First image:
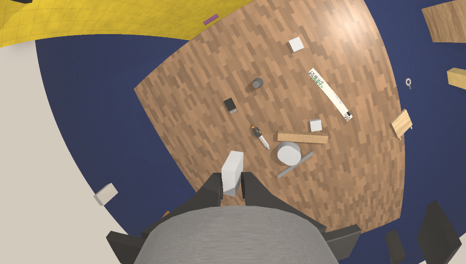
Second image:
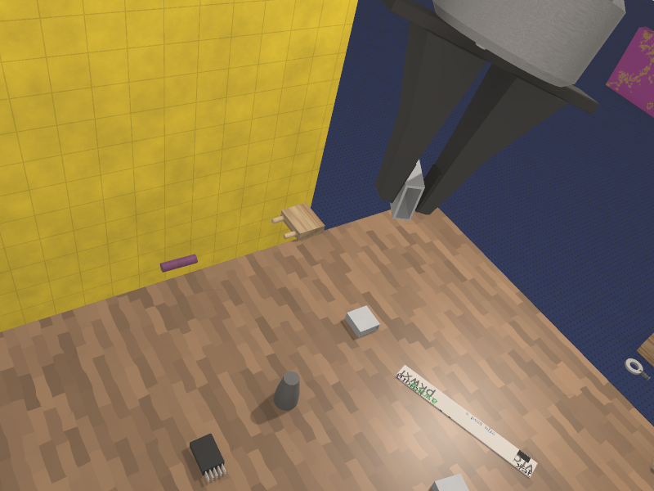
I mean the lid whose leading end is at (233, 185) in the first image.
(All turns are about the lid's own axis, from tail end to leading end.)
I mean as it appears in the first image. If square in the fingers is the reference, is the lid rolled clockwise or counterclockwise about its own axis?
clockwise

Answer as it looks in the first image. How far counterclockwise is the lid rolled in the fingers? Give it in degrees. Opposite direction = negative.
-17
